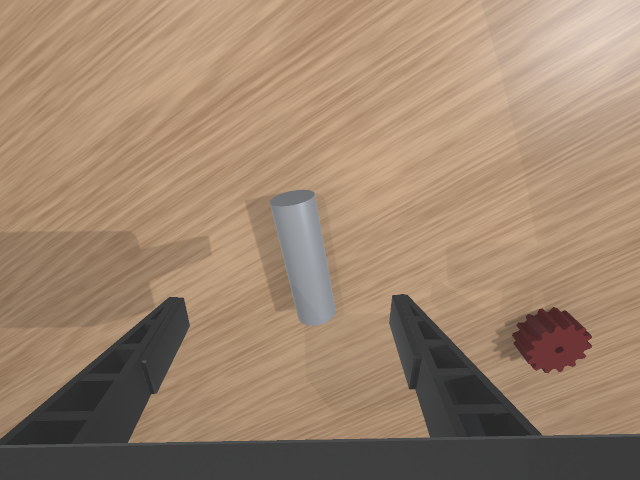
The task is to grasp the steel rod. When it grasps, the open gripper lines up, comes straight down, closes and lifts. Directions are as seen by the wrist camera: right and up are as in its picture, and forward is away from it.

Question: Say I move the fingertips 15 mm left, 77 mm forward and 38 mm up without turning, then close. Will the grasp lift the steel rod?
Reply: No.

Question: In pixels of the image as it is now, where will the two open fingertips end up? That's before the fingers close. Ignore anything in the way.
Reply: [212, 221] and [340, 220]

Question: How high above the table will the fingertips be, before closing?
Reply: 26 mm

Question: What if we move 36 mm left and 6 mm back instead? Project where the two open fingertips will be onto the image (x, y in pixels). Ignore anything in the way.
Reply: [83, 314] and [296, 312]

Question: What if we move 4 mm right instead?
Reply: [197, 311] and [400, 309]

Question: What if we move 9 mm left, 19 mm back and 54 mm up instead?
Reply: [136, 156] and [375, 155]

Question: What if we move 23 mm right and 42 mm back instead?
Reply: [213, 346] and [514, 342]
